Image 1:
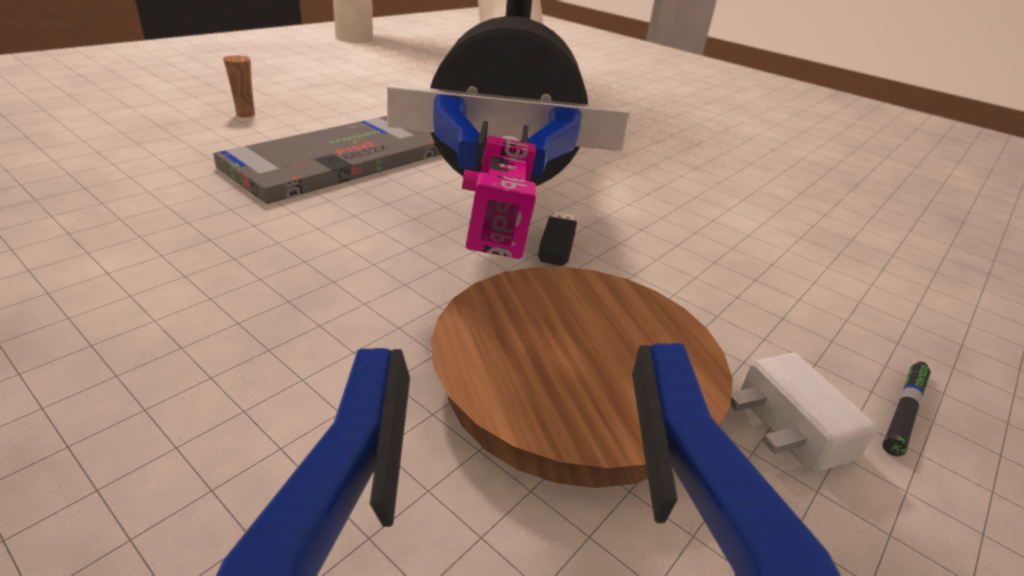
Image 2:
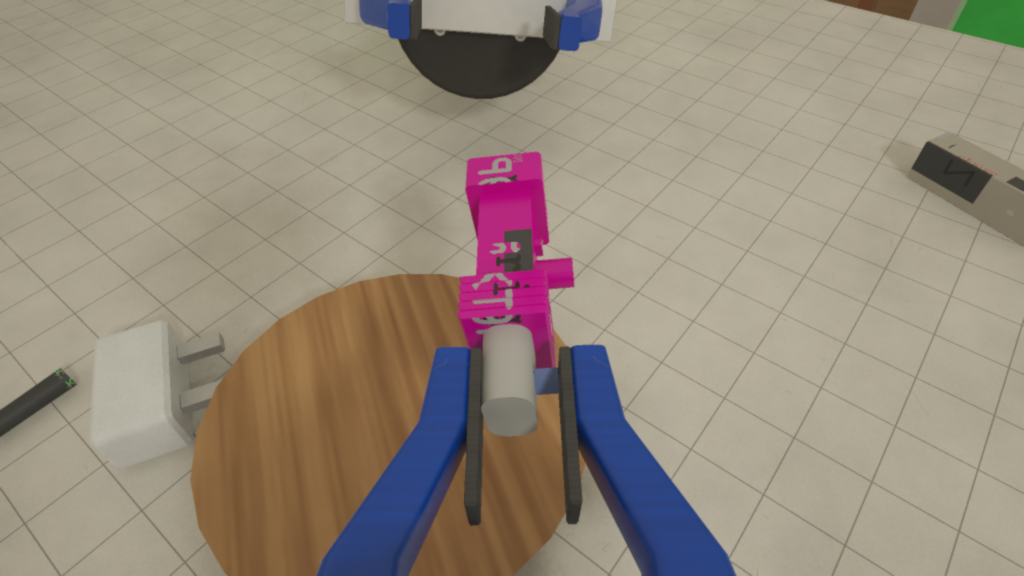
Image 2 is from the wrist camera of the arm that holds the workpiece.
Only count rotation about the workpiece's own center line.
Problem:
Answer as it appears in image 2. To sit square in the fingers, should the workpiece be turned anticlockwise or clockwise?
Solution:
Clockwise
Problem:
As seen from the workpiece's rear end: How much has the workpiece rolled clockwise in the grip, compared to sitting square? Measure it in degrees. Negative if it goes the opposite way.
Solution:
-6
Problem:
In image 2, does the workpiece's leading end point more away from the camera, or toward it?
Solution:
Away
